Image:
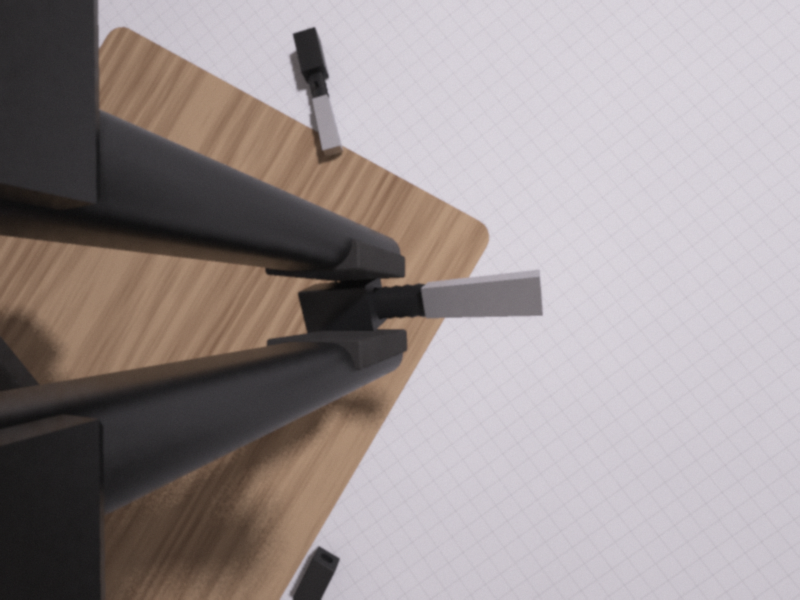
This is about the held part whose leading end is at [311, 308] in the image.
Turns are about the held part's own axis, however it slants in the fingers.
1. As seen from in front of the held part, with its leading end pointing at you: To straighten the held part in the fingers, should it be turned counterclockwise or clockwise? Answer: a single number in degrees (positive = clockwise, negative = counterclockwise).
-17

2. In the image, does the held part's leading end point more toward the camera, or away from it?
away

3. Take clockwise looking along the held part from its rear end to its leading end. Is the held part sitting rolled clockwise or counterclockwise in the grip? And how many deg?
counterclockwise, 17°

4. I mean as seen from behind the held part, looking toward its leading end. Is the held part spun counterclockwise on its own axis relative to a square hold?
yes
